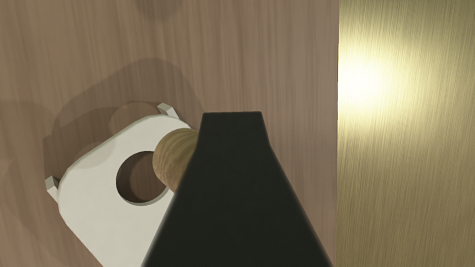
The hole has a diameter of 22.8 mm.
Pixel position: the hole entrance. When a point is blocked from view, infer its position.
[145, 178]

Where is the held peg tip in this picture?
[179, 155]

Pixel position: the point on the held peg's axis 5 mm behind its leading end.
[185, 160]

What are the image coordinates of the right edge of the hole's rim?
[172, 174]

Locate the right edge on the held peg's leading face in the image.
[201, 152]

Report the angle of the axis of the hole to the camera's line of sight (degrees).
25°

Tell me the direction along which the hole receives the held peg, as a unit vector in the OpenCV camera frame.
[-0.47, -0.22, 0.85]

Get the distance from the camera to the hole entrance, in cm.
16.1 cm

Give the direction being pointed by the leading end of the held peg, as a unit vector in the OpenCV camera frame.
[-0.53, -0.25, 0.81]

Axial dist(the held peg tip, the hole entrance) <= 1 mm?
no

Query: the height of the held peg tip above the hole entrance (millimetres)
22.7 mm

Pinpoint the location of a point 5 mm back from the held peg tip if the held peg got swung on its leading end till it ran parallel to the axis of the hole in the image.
[184, 159]

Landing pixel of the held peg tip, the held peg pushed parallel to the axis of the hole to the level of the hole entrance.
[159, 140]

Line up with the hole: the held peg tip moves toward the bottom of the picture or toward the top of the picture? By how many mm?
down, 14.7 mm

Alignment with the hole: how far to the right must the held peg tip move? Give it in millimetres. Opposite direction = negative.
-6.4

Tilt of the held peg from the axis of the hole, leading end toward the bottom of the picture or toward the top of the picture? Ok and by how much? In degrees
up, 2°
